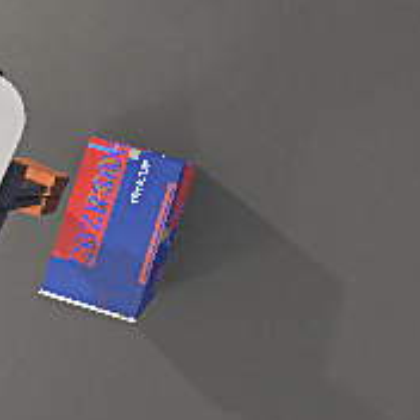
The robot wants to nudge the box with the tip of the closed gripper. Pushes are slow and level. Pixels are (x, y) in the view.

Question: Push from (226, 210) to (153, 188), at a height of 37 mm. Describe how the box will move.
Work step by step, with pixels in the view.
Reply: In the view, it goes mostly left.
The center of mass is at (126, 221).
The push's line passes above the center of mass.
Pushing left, above the center of mass, turns it counterclockwise.
Answer: It slides, and turns counterclockwise by about 25° (seen from above).
